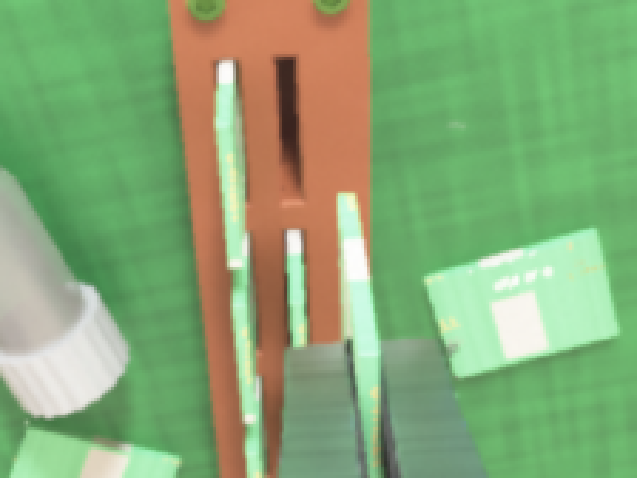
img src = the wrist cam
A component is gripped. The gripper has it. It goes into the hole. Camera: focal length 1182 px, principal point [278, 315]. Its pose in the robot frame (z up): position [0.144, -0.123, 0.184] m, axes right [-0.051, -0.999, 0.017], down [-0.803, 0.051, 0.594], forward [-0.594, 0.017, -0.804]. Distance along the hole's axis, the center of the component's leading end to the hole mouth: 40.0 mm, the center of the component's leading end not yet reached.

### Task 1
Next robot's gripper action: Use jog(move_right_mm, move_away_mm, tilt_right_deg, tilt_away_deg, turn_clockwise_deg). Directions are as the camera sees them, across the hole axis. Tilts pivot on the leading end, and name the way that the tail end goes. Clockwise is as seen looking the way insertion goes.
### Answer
jog(-6.8, 0.0, -1, 0, 1)
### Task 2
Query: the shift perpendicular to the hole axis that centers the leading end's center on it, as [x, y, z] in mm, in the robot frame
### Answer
[-0.2, 6.8, 0.0]
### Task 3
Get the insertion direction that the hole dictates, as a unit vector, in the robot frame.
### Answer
[0.00, 0.00, -1.00]
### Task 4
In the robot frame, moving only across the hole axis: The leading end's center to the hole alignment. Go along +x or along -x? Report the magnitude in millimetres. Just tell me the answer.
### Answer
0 mm
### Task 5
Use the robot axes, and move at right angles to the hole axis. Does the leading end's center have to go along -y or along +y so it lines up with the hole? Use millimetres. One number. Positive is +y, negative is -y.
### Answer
7
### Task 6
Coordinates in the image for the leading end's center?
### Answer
[348, 274]
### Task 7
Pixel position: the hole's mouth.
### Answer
[288, 133]
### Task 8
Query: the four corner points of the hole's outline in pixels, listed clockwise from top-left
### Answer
[274, 59], [295, 58], [301, 201], [282, 202]
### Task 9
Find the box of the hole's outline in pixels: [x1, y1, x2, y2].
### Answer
[274, 58, 301, 202]
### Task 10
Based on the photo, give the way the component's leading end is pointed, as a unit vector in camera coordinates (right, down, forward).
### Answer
[-0.03, -0.59, 0.81]
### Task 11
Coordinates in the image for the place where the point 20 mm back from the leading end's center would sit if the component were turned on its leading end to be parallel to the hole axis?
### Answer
[360, 372]
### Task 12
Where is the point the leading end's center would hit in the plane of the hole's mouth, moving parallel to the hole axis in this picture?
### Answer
[332, 129]
